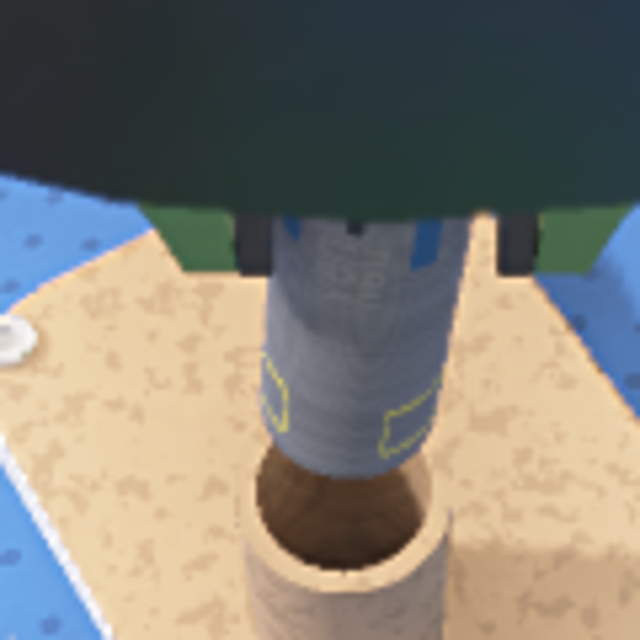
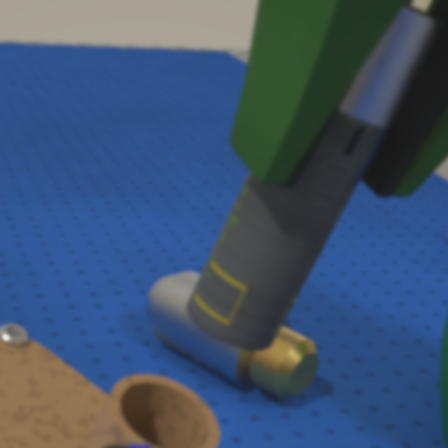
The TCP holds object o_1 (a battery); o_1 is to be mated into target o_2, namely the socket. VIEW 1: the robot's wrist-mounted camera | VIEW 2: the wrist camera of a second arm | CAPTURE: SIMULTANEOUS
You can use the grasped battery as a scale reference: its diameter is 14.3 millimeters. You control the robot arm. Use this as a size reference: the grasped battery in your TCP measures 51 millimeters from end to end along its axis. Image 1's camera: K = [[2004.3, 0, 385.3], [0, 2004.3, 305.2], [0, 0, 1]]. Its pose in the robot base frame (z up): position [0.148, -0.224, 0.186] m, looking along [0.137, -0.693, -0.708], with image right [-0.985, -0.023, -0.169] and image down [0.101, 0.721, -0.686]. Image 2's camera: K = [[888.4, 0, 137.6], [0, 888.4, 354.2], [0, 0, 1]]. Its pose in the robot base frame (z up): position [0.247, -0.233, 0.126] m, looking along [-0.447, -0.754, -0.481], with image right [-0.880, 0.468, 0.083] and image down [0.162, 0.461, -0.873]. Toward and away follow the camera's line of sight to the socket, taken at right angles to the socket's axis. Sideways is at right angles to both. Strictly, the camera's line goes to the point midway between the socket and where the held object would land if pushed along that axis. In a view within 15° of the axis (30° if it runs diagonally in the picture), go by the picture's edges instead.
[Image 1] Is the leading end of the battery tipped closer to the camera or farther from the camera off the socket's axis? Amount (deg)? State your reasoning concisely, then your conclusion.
If it were straight, the battery would be seen about 25° from end-on
It's seen about 33° from end-on
Its rear end leans 33 - 25 = 8° farther from the camera, so its leading end points closer to the camera
=> closer, 8°

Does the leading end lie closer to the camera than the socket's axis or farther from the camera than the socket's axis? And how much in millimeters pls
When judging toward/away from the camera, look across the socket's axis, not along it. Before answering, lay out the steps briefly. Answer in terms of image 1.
Image 1: leading end at (347, 404), socket at (343, 488)
Image 2: leading end at (228, 325), socket at (165, 416)
Let g be the gap along the axis, d the offset away from image 1's camera, and s the offset to the right in image 1
s ≈ 0.7 mm
In image 1 it looks 6.7 mm out along the axis: 0.38 g + 0.92 d = 6.7
In image 2 it looks 16.6 mm out along the axis: 0.78 g + 0.41 d + 0.47 s = 16.6
Solving: g = 21.8 mm, d = -1.7 mm
=> closer, 1.7 mm

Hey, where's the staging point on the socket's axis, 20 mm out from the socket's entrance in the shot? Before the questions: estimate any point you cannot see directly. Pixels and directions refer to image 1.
(339, 394)

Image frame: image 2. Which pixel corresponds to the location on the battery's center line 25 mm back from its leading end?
(303, 176)

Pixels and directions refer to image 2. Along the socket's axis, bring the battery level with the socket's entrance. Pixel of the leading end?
(173, 423)

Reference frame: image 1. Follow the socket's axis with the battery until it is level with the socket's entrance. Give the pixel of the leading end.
(352, 506)

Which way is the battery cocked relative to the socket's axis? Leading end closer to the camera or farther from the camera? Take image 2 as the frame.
closer
